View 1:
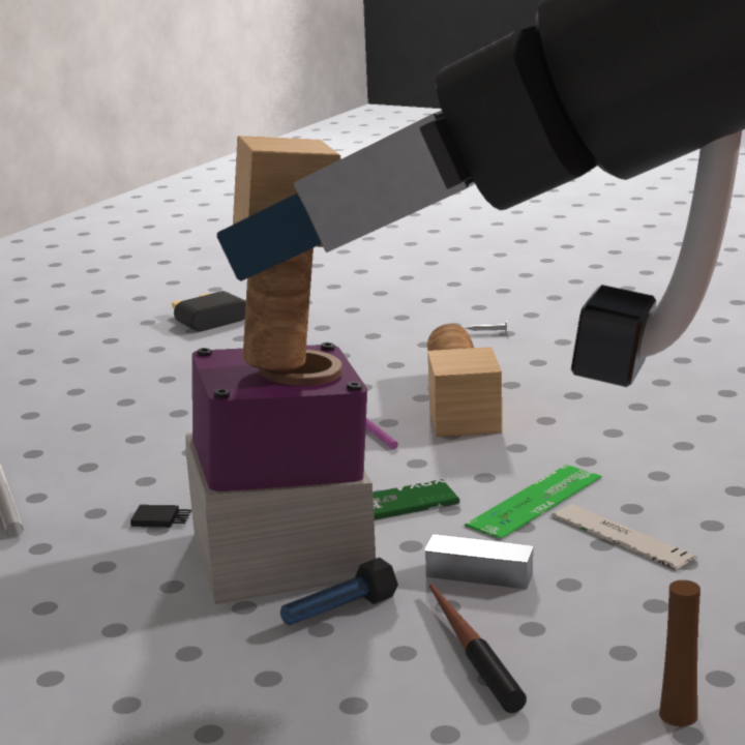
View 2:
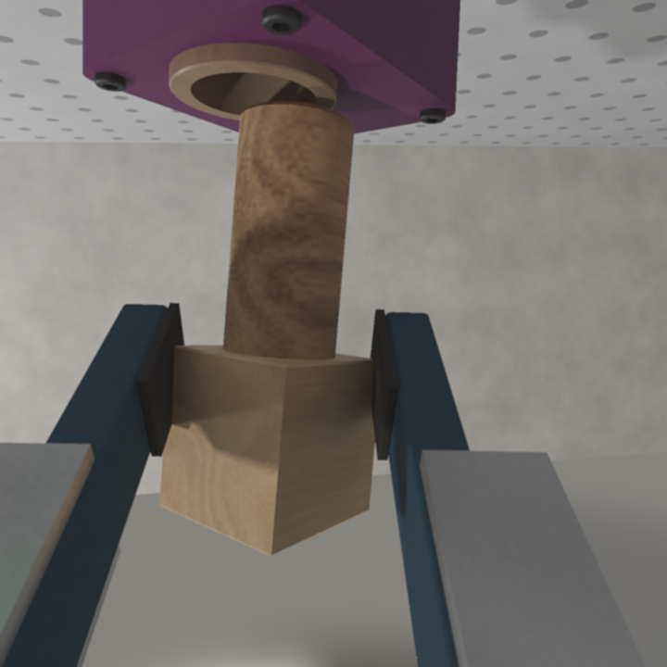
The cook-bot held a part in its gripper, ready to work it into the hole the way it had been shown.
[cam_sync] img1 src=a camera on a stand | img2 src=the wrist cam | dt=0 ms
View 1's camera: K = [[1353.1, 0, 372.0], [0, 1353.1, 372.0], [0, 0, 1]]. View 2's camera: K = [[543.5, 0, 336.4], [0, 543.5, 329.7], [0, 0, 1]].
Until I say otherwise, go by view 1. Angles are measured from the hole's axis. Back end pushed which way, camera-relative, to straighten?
Toward the camera.
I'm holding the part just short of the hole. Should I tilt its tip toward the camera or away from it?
Away from the camera.
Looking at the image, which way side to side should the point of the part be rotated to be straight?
Right
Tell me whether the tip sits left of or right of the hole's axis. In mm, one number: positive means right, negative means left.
-11.6
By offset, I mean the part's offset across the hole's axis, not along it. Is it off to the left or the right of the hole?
left
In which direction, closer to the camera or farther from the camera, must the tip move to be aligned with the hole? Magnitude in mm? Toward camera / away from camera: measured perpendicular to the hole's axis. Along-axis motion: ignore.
4.6 mm farther
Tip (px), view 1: (273, 361)
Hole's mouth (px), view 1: (300, 362)
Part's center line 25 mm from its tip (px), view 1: (277, 305)
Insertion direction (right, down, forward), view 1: [-0.04, 0.94, 0.35]
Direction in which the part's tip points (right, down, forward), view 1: [-0.08, 0.95, 0.31]
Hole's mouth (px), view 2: (254, 97)
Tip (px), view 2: (298, 120)
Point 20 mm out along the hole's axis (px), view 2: (252, 189)
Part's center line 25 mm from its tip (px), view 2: (289, 226)
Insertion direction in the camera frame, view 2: [0.03, -1.00, -0.07]
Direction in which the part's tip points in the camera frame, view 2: [0.08, -1.00, -0.04]
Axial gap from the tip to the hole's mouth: 2.0 mm
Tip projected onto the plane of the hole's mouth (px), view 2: (298, 112)
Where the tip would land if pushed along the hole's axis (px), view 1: (273, 366)
